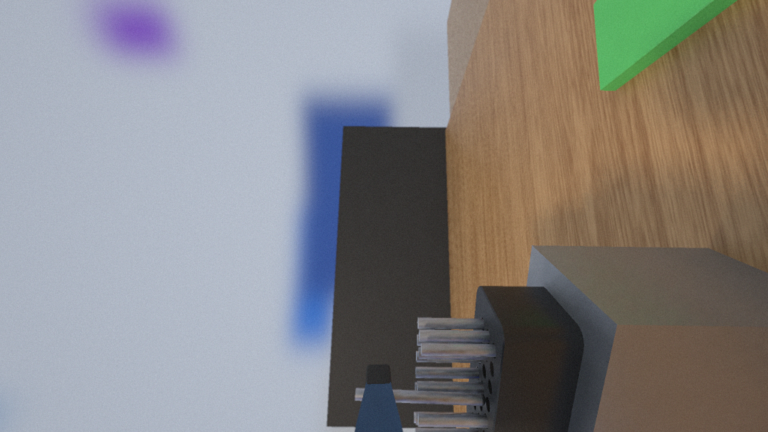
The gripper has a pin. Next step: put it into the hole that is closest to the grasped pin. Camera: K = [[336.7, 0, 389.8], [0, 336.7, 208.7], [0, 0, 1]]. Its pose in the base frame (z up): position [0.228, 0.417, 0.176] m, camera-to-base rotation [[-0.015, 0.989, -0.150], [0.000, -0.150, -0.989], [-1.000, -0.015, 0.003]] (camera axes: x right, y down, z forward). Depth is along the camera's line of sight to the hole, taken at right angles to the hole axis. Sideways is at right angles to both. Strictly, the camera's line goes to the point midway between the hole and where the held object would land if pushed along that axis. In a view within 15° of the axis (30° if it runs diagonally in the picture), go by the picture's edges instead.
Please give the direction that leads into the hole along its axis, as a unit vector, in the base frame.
[0.00, 0.00, -1.00]
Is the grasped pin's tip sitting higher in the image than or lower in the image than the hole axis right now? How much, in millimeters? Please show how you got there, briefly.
Tip at (485, 399), hole at (487, 404)
Gap along the axis ≈ 0.2 mm
Pushed straight in, it lands at (486, 399)
Its miss has a component of 4.5 px toward the top of the picture
Scale that way ≈ 2.5 px/mm
Offset = 4.5 / 2.5 = 1.8 mm
Answer: 1.8 mm higher
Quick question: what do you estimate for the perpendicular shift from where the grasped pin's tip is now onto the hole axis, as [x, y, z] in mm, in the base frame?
[1.0, 2.5, 0.0]
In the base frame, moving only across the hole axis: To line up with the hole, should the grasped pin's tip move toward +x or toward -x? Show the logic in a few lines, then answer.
Move toward the bottom of the picture ≈ 1.8 mm, along [0.93, 0.36, 0.00]
Move further from the camera ≈ -2.0 mm, along [0.36, -0.93, 0.00]
x: 1.8 × 0.93 + -2.0 × 0.36 = 1.0 mm
Answer: +x
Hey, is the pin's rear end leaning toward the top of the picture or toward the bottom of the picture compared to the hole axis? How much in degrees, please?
1° up
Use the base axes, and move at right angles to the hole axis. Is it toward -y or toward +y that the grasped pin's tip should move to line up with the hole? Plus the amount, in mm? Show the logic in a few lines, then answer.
Move toward the bottom of the picture ≈ 1.8 mm, along [0.93, 0.36, 0.00]
Move further from the camera ≈ -2.0 mm, along [0.36, -0.93, 0.00]
y: 1.8 × 0.36 + -2.0 × -0.93 = 2.5 mm
Answer: 2.5 mm +y
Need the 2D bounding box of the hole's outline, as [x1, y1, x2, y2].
[485, 396, 489, 412]
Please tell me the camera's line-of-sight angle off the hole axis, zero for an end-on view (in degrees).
76
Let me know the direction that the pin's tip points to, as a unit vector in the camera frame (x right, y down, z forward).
[1.00, 0.04, -0.01]
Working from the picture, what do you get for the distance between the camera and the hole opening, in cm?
18.5 cm
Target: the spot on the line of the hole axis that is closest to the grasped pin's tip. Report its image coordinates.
(487, 404)
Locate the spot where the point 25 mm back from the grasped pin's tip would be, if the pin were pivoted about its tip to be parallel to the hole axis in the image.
(432, 399)
